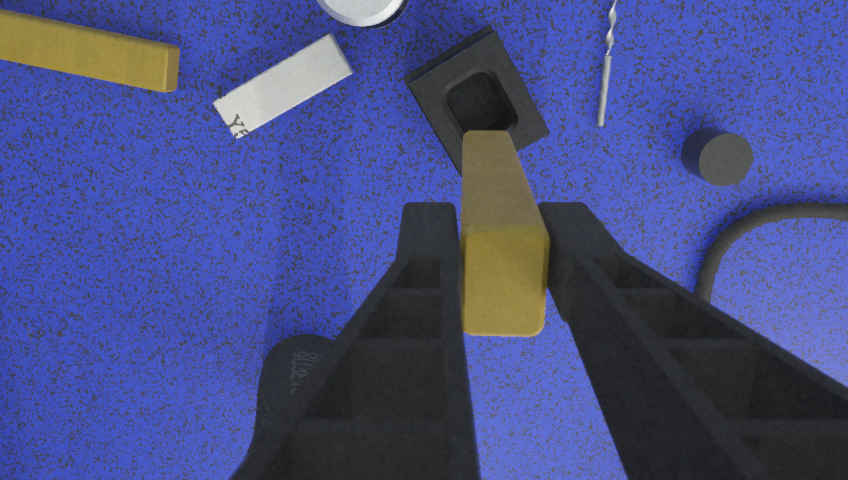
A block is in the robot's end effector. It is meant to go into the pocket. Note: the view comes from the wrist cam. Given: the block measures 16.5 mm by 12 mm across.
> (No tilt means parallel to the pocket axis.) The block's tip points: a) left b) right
b
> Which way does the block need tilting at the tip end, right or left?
Left
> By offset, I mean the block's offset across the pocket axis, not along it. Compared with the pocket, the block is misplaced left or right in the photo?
Left
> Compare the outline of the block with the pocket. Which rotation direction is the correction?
Counterclockwise
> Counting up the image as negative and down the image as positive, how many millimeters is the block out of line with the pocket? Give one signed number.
+8.8 mm
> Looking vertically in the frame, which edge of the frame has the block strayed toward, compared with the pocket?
The bottom edge
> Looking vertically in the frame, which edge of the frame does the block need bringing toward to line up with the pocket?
The top edge
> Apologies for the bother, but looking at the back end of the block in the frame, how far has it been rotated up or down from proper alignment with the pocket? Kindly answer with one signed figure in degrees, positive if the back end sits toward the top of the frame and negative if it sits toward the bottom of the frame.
-1.8°
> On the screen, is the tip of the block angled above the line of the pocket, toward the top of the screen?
Yes
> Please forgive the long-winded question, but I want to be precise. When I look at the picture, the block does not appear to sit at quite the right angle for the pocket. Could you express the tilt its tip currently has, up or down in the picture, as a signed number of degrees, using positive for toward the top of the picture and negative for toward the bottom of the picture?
+1.8°
